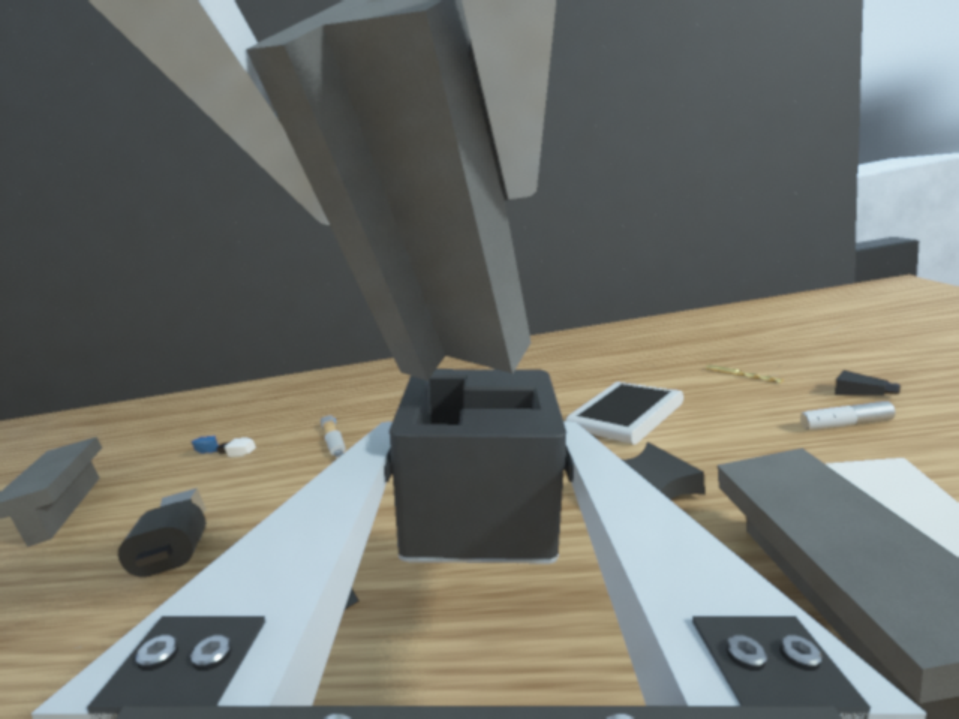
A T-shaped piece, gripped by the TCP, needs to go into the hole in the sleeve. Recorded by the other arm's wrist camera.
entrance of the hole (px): (479, 397)
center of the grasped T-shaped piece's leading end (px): (473, 346)
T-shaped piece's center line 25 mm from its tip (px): (455, 287)
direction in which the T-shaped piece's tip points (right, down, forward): [0.21, 0.69, 0.70]
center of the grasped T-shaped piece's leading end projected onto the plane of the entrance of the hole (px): (473, 395)
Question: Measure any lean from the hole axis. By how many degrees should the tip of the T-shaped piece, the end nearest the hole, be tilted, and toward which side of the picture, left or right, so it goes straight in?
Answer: 12° to the left
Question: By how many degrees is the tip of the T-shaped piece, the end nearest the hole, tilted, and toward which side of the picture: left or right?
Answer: 12° to the right
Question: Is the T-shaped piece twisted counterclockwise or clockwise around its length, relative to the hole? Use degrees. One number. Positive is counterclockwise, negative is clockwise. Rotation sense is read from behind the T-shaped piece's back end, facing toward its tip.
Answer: -30
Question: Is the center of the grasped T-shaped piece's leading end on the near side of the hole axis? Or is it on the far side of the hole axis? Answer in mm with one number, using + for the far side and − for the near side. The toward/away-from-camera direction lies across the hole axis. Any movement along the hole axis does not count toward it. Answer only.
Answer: 2
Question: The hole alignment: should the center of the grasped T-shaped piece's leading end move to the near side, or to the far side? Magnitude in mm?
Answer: near side, 2 mm
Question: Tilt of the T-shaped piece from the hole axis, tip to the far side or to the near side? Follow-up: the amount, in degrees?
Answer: far side, 25 degrees
